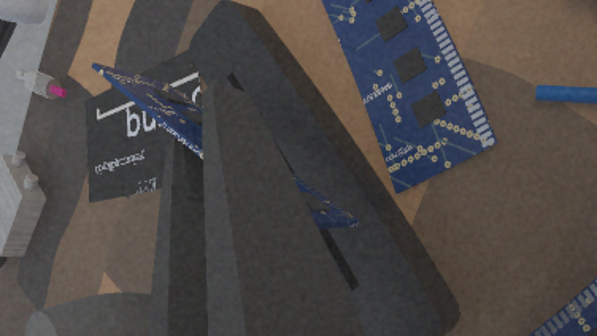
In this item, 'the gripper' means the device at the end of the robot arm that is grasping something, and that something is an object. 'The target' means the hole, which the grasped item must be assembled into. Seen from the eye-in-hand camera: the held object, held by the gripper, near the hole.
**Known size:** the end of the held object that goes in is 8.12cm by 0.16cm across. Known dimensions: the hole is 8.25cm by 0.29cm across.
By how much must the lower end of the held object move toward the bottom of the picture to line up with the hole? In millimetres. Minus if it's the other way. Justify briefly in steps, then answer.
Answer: Leading end at (250, 145), hole at (288, 171)
Gap along the axis ≈ 13.6 mm
Pushed straight in, it lands at (279, 147)
Its miss has a component of 23.5 px toward the top of the picture
Scale that way ≈ 3.3 px/mm
Offset = 23.5 / 3.3 = 7.1 mm
Answer: 7.1
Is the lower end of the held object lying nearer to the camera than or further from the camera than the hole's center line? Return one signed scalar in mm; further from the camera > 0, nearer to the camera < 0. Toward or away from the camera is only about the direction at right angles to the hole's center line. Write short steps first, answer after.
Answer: Leading end at (250, 145), hole at (288, 171)
Gap along the axis ≈ 13.6 mm
Pushed straight in, it lands at (279, 147)
Its miss has a component of 10.8 px further from the camera
Scale that way ≈ 2.58 px/mm
Offset = 10.8 / 2.58 = 4.2 mm
Answer: 4.2
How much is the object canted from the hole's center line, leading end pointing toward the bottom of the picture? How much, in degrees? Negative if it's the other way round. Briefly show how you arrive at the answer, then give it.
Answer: Leading end at (250, 145)
30 mm back along its center line: (180, 132)
If it were straight, that would be at (170, 139)
The difference has a component of 7.4 px toward the top of the picture
At about 4.0 px/mm, that's 7.4 / 4.0 = 1.8 mm
Its back end leans asin(1.8 / 30) = 3° that way, so its leading end points toward the bottom of the picture
Answer: 3
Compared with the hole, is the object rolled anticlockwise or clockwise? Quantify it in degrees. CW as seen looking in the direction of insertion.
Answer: 21° anticlockwise
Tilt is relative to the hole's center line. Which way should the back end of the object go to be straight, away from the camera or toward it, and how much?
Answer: Away from the camera, 6 degrees.
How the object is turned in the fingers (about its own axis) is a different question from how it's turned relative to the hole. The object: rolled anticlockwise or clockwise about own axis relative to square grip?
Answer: Anticlockwise
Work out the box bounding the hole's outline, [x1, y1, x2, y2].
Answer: [228, 73, 358, 289]
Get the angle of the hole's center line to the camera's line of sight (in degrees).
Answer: 37
